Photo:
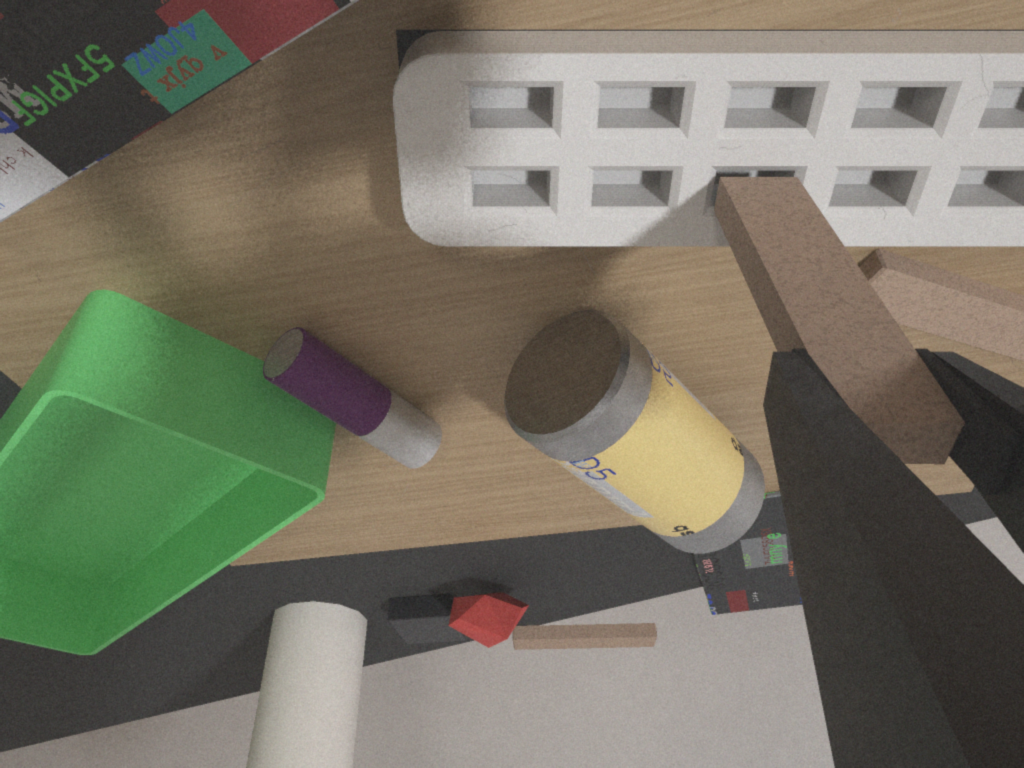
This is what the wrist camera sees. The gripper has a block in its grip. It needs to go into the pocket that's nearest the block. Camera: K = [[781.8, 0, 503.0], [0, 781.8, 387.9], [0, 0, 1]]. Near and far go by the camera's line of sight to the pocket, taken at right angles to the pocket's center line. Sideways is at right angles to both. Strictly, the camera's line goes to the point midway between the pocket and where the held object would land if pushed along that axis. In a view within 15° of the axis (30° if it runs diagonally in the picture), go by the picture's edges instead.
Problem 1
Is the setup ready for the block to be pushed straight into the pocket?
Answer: Yes. It's lined up and straight, so slide it straight in.
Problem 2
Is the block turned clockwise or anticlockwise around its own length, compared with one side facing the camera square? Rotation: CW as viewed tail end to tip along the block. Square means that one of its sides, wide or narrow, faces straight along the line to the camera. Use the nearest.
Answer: Clockwise
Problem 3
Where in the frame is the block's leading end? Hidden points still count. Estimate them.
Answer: (754, 192)
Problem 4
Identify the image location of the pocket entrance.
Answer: (753, 192)
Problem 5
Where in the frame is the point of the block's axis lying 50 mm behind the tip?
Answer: (817, 305)
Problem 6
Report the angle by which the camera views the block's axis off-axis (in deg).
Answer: 30°
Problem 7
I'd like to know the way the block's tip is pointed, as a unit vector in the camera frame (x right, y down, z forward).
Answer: [0.00, -0.63, 0.77]
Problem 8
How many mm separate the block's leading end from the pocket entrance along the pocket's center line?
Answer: 0.2 mm
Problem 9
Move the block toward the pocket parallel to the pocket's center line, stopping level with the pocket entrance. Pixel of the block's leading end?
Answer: (754, 192)
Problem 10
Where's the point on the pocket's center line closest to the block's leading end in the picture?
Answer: (754, 192)
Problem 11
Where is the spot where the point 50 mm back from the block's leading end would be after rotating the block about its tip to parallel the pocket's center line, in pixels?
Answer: (818, 306)
